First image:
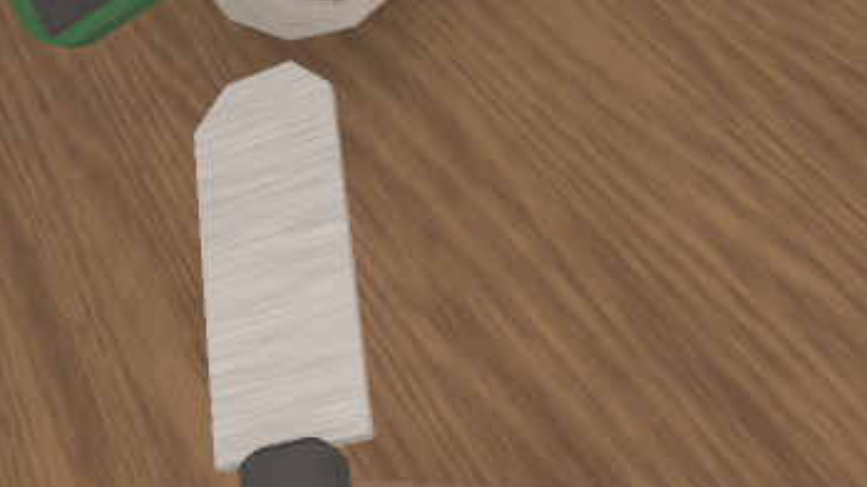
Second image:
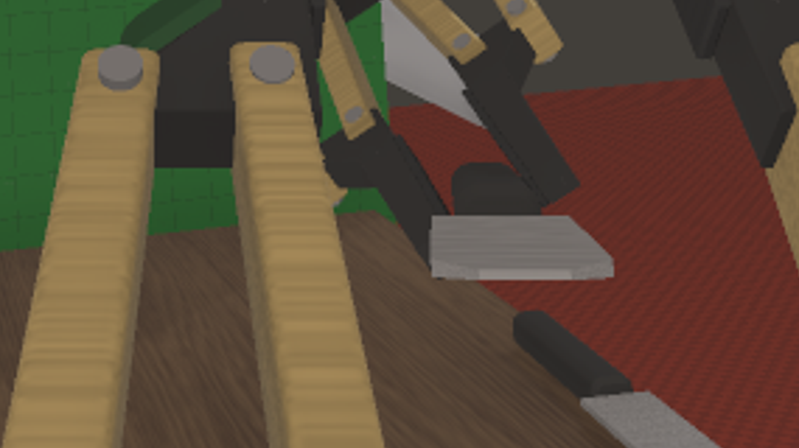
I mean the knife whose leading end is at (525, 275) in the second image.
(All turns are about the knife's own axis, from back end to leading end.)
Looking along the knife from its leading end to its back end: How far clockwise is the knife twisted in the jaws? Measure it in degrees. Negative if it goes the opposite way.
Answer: 31
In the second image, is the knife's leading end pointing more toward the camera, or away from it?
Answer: toward
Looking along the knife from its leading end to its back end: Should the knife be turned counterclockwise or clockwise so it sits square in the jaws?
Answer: counterclockwise
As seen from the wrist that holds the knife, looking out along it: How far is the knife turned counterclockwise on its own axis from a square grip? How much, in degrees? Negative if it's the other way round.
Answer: 31
